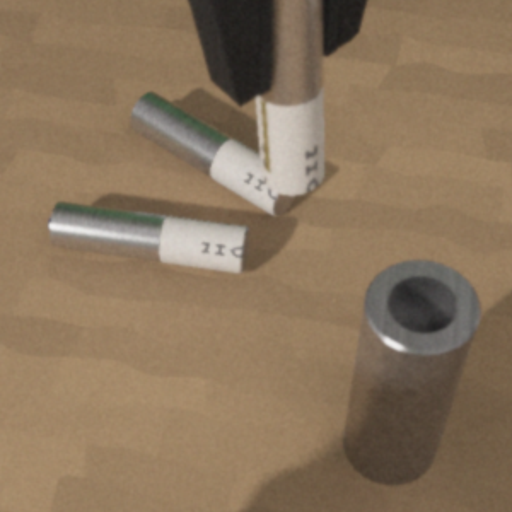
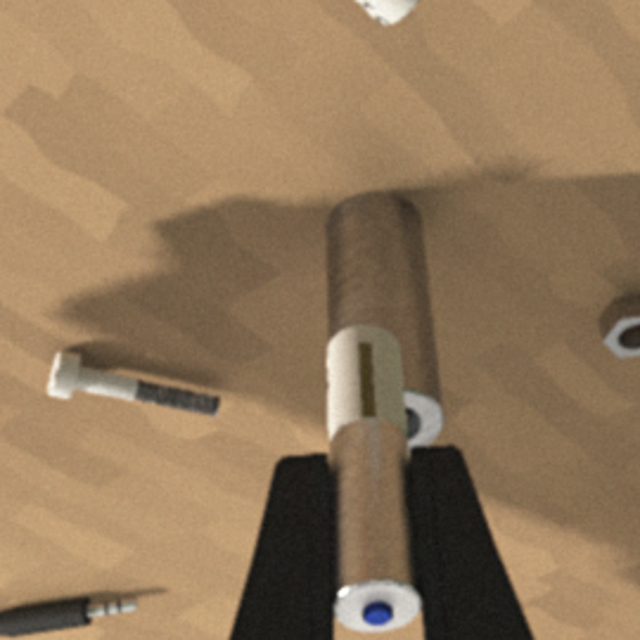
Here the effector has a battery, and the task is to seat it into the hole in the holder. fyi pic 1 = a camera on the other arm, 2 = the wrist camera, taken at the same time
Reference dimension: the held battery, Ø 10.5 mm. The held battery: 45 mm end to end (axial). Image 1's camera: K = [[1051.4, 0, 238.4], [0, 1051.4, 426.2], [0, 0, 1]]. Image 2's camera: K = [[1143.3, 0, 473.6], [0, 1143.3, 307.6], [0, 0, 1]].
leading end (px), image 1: (293,174)
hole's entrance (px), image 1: (422,304)
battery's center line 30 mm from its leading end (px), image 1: (286,19)
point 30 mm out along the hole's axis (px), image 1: (452,179)
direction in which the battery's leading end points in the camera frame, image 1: [0.08, 0.55, 0.83]
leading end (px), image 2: (363,349)
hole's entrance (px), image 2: (387,425)
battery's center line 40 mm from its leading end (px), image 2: (376,580)
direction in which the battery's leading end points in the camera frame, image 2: [-0.11, -0.66, 0.75]
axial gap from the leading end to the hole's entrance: 0.85 cm
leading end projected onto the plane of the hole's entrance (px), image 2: (361,307)
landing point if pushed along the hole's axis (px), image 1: (291,207)

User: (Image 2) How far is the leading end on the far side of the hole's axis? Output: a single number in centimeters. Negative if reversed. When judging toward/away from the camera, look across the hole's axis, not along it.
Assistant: -2.96

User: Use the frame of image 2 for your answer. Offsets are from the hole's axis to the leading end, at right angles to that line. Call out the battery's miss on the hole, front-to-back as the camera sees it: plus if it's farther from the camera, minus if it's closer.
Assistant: -29.6 mm

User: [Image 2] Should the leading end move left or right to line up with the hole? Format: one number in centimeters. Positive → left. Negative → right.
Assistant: -0.30

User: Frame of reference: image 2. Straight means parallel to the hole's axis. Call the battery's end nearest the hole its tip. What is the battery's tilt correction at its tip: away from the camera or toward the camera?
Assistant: The tip needs 5.6° toward the camera.
